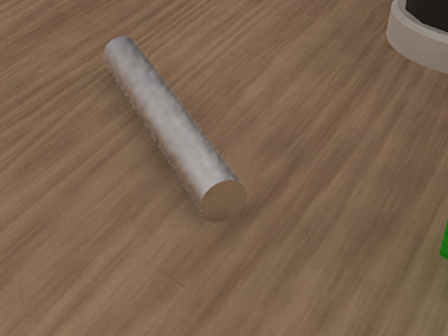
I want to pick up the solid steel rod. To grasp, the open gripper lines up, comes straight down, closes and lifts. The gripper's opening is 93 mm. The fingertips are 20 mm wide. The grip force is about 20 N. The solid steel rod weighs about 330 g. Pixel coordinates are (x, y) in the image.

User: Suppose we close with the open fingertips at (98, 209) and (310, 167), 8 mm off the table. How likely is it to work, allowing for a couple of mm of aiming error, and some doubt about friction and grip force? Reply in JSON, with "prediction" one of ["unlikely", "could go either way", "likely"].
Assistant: {"prediction": "could go either way"}
